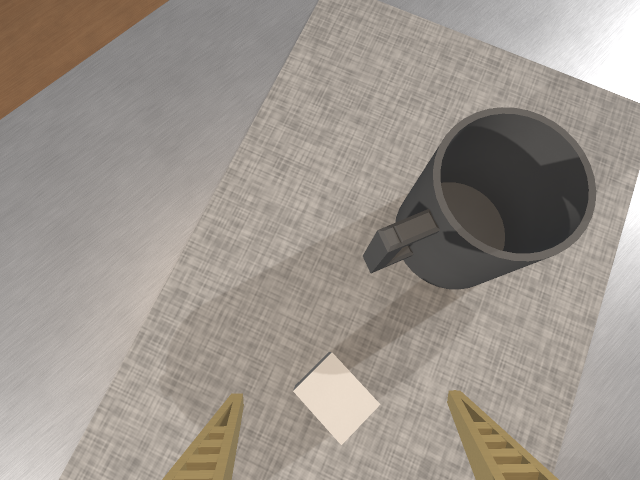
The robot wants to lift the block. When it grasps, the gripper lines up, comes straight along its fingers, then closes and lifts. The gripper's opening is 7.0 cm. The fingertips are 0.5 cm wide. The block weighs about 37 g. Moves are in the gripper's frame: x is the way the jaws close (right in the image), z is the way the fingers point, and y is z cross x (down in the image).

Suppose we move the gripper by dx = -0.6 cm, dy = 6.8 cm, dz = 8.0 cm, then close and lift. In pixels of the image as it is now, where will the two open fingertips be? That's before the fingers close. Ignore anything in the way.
[258, 398] and [382, 396]

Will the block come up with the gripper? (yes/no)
yes

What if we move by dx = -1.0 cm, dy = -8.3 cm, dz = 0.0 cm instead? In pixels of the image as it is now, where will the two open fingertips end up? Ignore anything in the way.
[190, 152] and [445, 152]
